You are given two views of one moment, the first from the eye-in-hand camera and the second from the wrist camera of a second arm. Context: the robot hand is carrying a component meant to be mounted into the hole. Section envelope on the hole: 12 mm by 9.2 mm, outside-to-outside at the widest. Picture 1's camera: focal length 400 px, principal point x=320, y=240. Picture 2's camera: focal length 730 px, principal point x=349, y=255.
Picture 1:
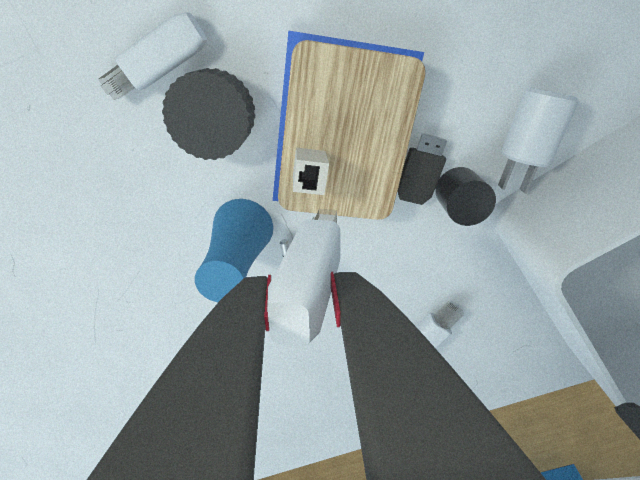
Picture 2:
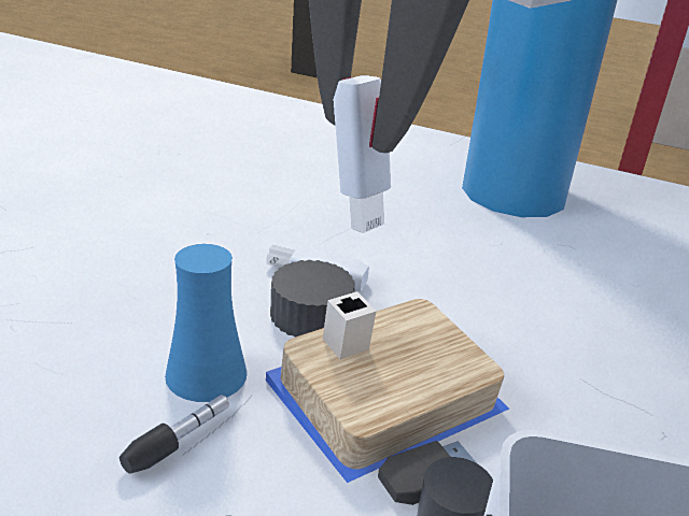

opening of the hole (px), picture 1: x=310, y=177
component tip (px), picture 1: x=328, y=223
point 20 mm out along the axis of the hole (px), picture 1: x=313, y=193
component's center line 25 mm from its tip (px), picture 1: x=314, y=258
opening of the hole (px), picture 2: x=352, y=305
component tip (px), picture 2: x=368, y=226
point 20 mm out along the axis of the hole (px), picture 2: x=358, y=268
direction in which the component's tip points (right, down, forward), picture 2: [0.07, 0.91, 0.42]
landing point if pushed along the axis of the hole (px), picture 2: x=353, y=313
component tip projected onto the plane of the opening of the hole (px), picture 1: x=320, y=183

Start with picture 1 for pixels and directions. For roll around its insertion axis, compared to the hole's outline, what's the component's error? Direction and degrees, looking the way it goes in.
Counterclockwise 9°

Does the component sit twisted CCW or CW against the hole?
It sits twisted 9° CCW.

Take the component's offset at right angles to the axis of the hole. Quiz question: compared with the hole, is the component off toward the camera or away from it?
Away from it

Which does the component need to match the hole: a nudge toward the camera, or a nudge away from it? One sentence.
It needs a nudge toward the camera.

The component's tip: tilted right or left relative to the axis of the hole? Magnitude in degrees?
right, 15°
